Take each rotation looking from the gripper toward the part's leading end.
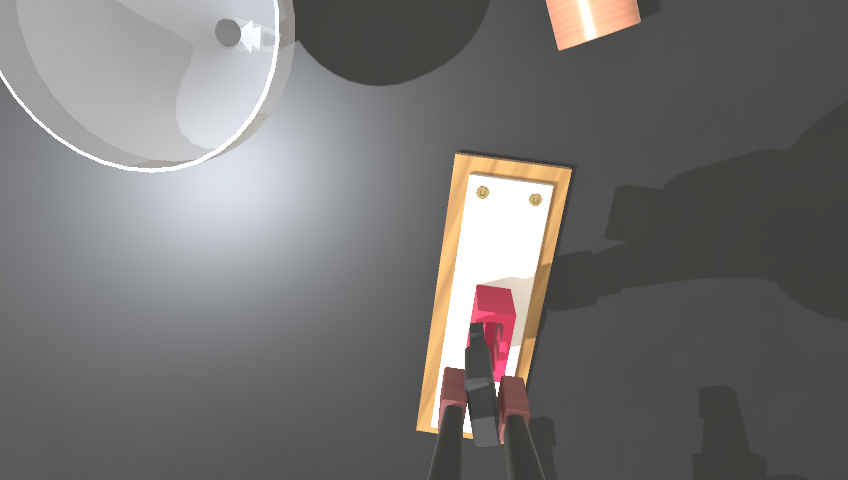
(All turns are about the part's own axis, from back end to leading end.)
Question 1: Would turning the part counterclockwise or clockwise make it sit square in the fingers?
Clockwise
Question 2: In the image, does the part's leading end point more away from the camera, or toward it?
Away
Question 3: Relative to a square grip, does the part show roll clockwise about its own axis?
No
